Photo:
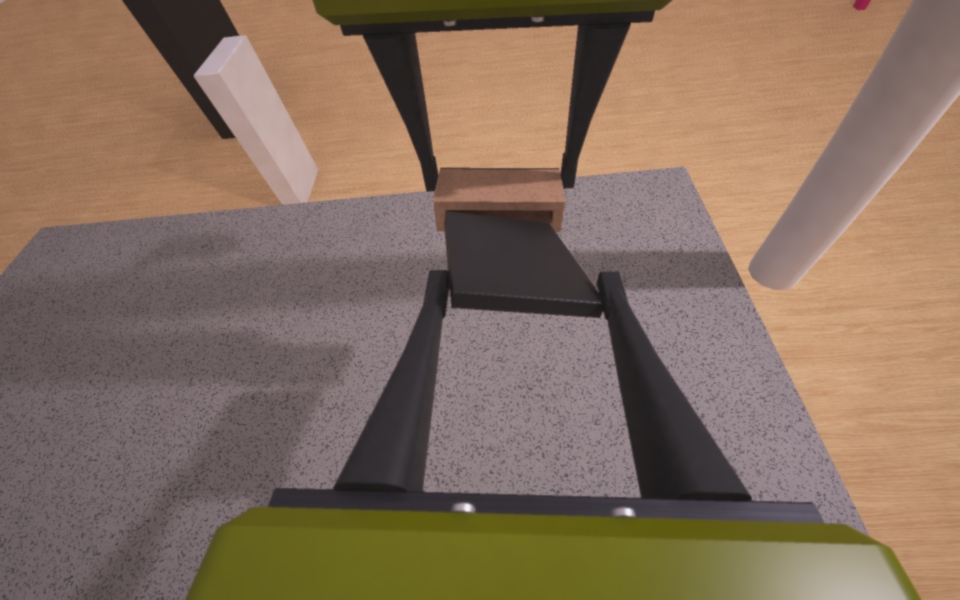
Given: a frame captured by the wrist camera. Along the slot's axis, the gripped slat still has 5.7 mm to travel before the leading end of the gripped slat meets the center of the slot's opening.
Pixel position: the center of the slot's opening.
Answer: (498, 217)
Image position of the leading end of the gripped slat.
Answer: (497, 223)
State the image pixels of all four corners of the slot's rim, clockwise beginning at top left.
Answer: (445, 210), (552, 211), (551, 223), (446, 223)
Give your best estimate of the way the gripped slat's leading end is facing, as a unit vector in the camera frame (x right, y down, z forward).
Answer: [-0.12, -0.52, 0.85]
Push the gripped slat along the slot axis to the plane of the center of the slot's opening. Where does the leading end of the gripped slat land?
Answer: (497, 217)
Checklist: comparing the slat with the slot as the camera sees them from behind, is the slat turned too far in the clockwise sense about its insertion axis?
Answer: Yes
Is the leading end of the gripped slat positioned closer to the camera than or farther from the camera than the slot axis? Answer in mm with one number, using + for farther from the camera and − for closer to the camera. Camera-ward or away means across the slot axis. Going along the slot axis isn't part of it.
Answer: 0.0
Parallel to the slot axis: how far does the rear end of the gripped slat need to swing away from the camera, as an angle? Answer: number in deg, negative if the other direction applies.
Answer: +15
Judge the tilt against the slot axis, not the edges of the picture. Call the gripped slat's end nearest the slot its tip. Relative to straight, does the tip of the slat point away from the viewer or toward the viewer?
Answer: away
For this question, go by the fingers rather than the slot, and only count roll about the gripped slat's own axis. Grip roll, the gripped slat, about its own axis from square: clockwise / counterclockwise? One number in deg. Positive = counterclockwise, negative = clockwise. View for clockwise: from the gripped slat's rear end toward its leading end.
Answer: -10
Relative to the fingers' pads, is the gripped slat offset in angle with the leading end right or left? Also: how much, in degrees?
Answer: 9° left
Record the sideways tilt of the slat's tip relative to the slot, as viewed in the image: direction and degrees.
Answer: Left, 9°
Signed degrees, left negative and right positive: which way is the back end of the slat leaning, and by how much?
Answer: +9°
